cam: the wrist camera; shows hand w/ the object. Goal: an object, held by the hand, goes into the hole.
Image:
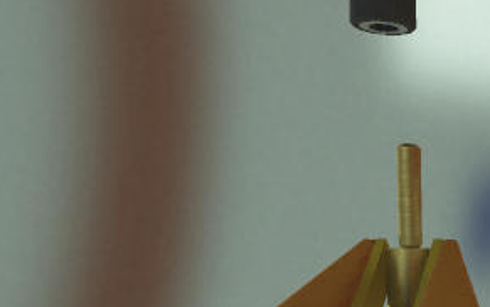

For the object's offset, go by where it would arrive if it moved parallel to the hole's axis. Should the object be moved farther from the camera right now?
No
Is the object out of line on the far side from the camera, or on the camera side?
On the far side from the camera, 3.3 mm.
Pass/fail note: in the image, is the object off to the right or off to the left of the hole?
Off to the right
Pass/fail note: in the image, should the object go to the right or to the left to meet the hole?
To the left
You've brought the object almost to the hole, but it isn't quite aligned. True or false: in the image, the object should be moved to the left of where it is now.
True
